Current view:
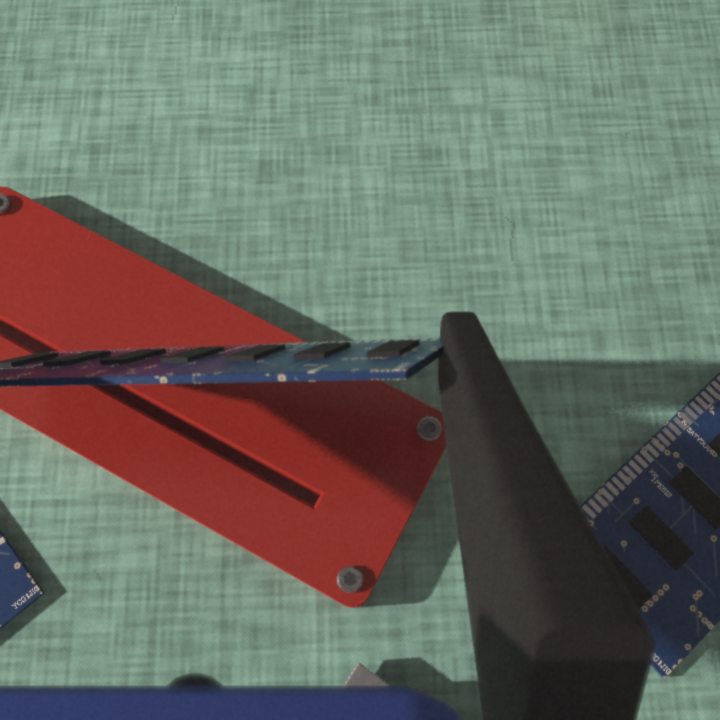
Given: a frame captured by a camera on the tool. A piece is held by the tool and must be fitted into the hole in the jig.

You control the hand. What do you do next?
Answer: Tilt the piece's top 18 deg right and 26 deg toward the top of the picture, pivoting on its bottom. Turn it 28 deg clockwise, as seen from its top. Shift the piece 26.5 mm left and 7.0 mm toward the bottom of the picture. Then push it straight in.
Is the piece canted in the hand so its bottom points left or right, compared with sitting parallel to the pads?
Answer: Right
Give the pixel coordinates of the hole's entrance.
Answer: [132, 398]
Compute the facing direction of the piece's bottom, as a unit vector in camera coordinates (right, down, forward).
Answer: [0.32, -0.16, 0.94]
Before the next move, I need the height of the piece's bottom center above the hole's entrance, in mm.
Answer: 16.1
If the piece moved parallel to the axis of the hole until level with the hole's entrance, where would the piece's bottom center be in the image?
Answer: [244, 369]
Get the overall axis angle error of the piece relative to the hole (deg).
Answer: 33
